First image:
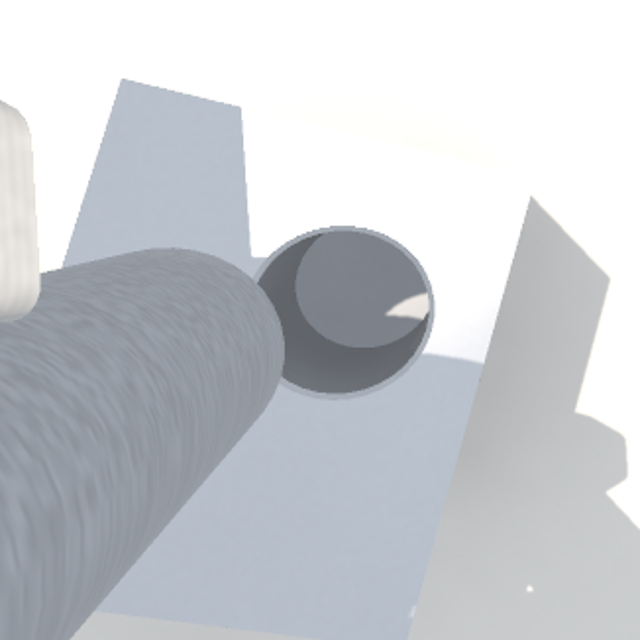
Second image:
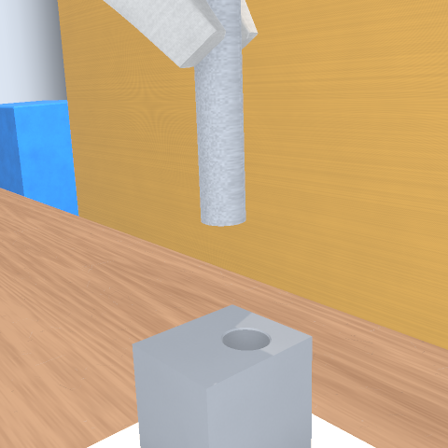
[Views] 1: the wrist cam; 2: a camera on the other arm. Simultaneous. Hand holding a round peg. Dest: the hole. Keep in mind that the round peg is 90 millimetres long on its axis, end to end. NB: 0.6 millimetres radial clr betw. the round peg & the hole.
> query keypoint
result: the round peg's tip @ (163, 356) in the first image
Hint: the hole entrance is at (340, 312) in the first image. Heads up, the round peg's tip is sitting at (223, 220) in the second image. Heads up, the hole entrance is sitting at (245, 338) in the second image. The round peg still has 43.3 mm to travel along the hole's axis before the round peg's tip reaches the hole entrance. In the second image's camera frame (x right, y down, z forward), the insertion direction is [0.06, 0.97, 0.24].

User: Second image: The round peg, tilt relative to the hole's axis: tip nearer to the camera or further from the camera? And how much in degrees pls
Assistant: 0°
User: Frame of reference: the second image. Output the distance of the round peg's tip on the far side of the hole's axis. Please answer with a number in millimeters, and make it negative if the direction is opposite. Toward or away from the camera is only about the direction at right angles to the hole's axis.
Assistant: 5.3
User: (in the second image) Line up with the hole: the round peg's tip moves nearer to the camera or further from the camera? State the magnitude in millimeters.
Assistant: 5.3 mm nearer
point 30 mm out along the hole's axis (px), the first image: (311, 344)
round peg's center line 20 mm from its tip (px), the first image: (96, 396)
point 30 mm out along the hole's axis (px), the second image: (243, 260)
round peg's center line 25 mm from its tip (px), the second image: (220, 150)
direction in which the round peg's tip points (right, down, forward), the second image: [0.06, 0.97, 0.24]
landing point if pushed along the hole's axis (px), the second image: (227, 331)
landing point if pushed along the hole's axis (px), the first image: (248, 305)
